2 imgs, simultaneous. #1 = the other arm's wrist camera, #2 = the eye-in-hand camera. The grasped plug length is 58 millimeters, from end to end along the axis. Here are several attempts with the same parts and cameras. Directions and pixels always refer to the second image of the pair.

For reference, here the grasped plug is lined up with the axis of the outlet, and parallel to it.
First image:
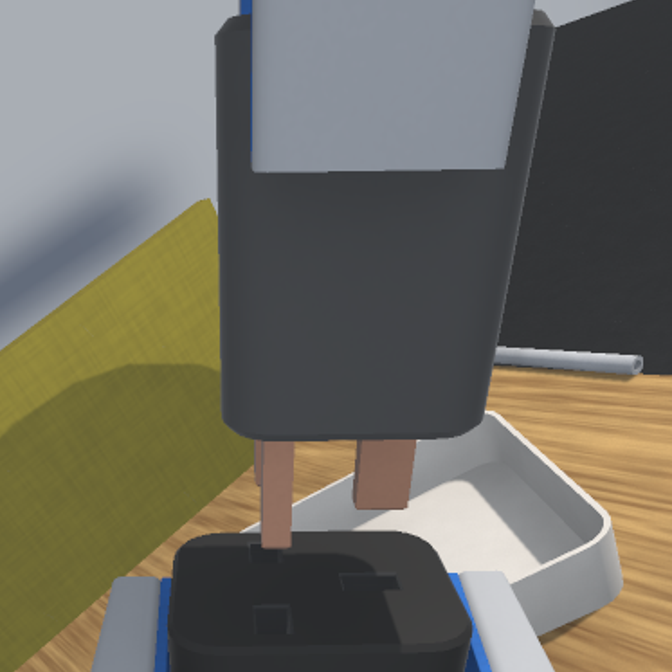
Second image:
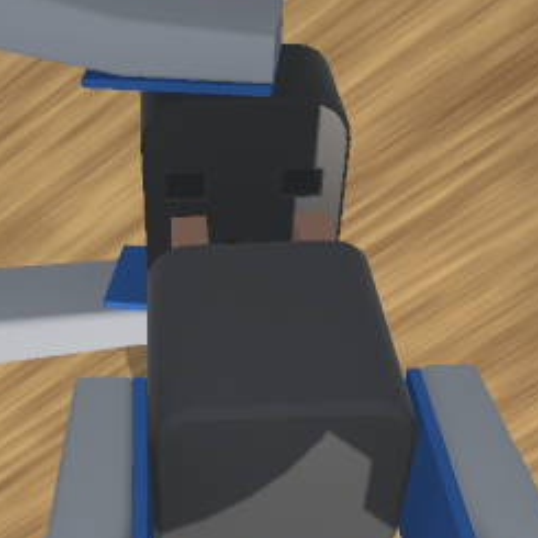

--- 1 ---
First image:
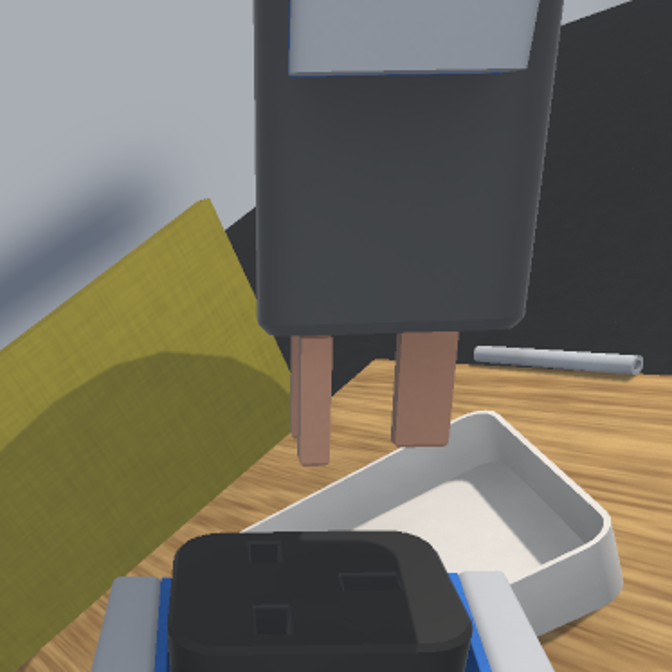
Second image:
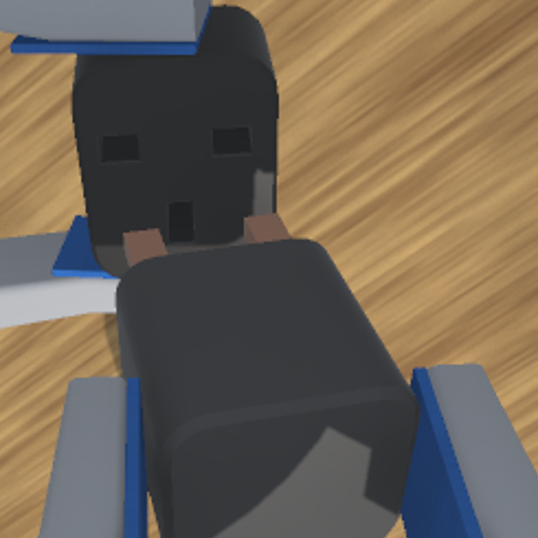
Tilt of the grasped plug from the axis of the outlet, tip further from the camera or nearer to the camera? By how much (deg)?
Further, 1°
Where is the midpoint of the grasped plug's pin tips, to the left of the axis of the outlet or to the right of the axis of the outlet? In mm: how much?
Right, 3.3 mm
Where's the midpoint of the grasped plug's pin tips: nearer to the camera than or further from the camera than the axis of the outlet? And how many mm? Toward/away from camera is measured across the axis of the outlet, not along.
Further, 5.8 mm
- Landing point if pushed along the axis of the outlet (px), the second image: (196,214)

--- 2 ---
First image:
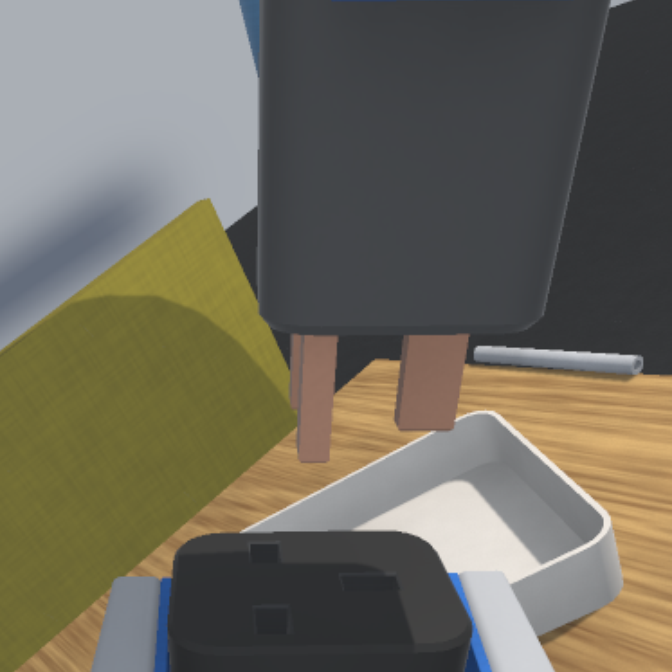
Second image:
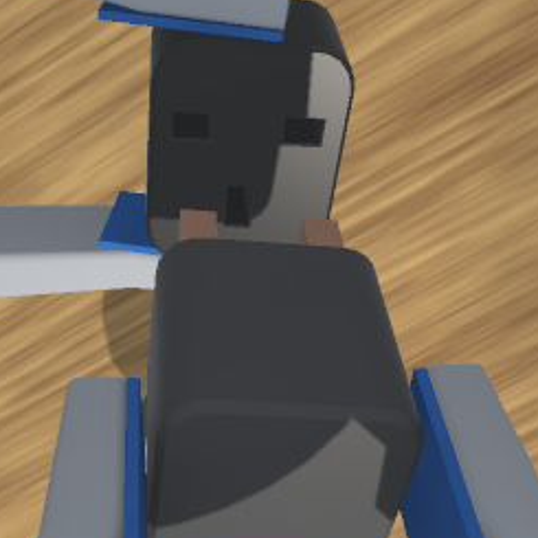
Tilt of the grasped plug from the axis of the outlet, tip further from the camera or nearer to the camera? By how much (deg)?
0°
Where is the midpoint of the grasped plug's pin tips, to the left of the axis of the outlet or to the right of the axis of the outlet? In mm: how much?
Left, 1.0 mm
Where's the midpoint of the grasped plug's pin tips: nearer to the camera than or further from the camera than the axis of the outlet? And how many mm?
Further, 5.0 mm
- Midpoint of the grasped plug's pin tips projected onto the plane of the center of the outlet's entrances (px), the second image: (240,196)
